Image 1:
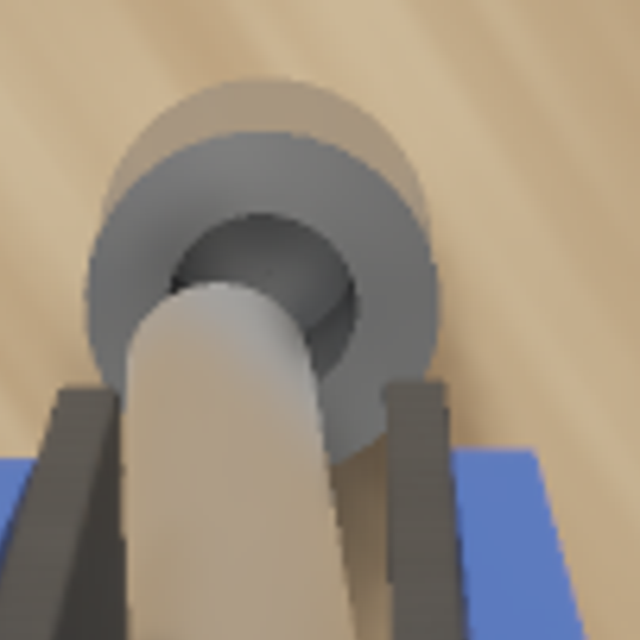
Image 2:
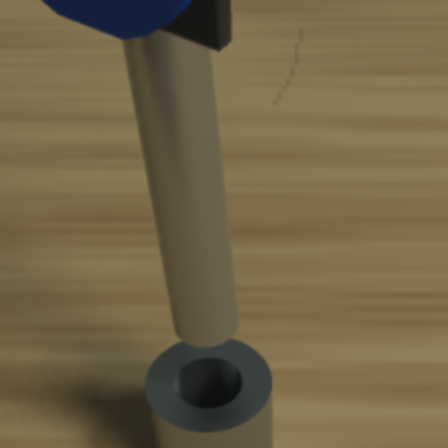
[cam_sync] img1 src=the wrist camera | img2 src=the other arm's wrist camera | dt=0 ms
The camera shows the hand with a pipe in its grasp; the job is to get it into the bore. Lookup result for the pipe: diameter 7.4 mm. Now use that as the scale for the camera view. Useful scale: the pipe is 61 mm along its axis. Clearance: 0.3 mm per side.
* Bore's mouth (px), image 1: x=262, y=307
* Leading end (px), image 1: x=218, y=373
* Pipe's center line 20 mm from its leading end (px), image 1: x=229, y=521
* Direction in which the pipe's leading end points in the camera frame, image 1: [-0.05, -0.37, 0.93]
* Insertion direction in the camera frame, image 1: [-0.01, -0.36, 0.93]
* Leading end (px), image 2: x=206, y=322
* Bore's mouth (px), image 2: x=208, y=382
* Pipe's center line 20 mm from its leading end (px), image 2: x=185, y=174
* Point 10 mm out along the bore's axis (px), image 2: x=203, y=320
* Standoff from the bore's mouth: 8 mm
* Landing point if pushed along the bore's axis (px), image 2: x=210, y=370
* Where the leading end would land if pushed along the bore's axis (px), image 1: x=222, y=328
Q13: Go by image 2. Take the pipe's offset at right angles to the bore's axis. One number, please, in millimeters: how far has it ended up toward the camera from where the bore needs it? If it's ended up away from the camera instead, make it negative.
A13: -2 mm
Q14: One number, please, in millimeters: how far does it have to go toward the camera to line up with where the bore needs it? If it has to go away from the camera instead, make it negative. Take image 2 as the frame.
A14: +2 mm
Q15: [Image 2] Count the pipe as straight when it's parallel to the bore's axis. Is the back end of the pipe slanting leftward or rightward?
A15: It slants leftward.
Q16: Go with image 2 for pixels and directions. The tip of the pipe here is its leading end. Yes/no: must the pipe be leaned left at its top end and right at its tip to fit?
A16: no
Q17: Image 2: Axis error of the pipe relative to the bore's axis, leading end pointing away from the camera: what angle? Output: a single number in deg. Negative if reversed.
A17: +1
